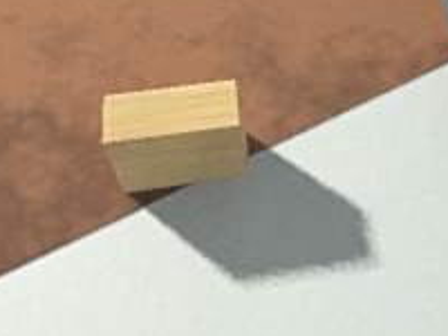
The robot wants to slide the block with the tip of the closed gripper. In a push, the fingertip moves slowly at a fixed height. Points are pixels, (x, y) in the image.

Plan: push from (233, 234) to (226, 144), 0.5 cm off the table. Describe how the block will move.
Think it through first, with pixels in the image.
In the image, it goes mostly up.
The center of mass is at (179, 136). Projected to the push's height, it's at (184, 154).
The push's line passes right of the center of mass.
Pushing up, right of the center of mass, turns it counterclockwise.
Answer: It slides, and turns counterclockwise by about 45° (seen from above).
